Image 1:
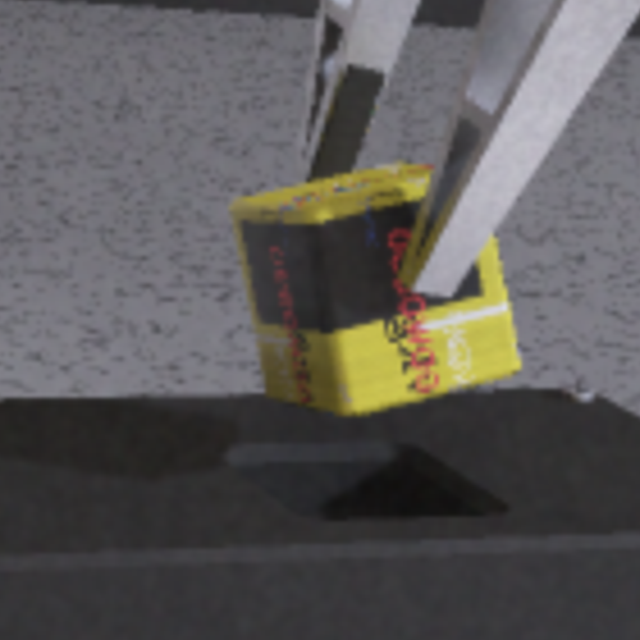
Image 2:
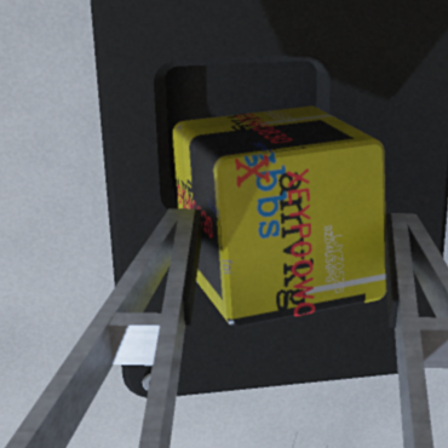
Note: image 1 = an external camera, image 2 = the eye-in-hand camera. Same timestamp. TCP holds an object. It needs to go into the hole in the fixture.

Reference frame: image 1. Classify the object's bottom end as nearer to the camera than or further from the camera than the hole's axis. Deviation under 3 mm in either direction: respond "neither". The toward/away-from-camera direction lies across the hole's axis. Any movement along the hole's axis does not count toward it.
neither
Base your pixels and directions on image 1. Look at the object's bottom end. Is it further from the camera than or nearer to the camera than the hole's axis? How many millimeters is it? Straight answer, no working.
further, 1.2 mm
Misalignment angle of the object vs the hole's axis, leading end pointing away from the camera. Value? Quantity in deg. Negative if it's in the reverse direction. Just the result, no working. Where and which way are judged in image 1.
-4
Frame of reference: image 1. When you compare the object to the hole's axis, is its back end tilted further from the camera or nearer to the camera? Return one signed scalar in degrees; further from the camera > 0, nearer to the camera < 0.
+4
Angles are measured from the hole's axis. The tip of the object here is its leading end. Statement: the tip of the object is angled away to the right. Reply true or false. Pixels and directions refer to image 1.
true
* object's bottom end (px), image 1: (391, 386)
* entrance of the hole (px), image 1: (359, 478)
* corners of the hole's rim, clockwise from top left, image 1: (225, 449), (403, 445), (500, 509), (311, 515)
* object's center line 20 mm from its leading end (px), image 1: (358, 217)
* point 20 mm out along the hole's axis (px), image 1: (377, 311)
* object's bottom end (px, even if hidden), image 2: (251, 186)
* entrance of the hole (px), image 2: (244, 136)
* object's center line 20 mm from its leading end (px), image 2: (297, 225)
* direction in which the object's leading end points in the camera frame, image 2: [-0.40, -0.24, 0.88]
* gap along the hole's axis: 11.1 mm
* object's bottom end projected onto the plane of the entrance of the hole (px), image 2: (243, 152)
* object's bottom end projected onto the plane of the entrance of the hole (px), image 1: (381, 478)
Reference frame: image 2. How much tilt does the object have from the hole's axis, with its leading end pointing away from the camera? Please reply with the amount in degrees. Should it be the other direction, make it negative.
+10
